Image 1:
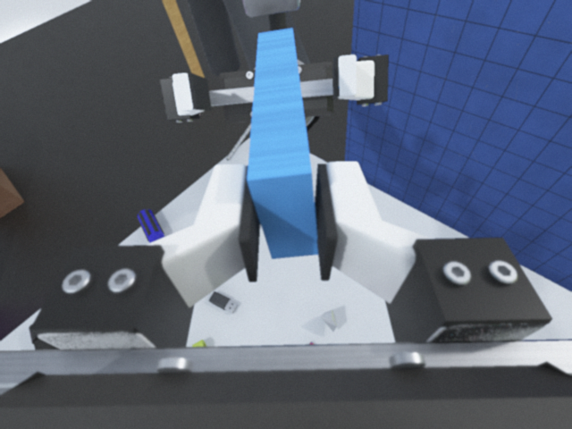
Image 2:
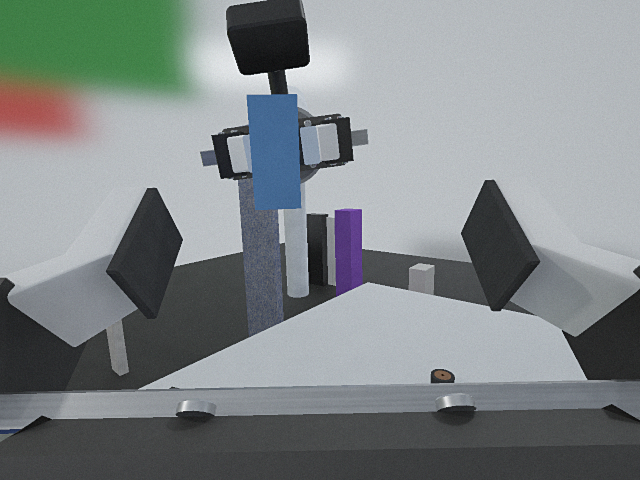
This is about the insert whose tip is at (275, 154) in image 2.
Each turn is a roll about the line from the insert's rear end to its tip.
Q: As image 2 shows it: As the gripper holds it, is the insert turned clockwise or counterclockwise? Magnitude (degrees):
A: clockwise, 6.3 degrees
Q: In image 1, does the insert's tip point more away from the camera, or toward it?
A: away
